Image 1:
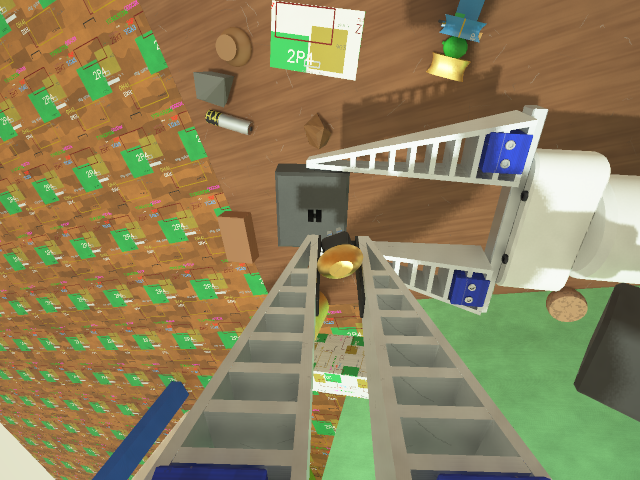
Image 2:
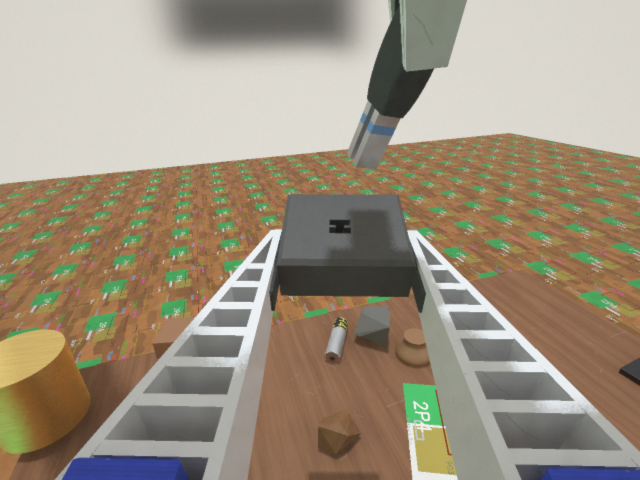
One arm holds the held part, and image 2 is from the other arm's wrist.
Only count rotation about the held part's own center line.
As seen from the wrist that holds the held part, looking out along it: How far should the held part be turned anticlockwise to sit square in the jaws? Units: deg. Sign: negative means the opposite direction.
-21
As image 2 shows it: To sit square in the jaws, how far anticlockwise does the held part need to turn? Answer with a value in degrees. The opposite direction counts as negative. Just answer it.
-21
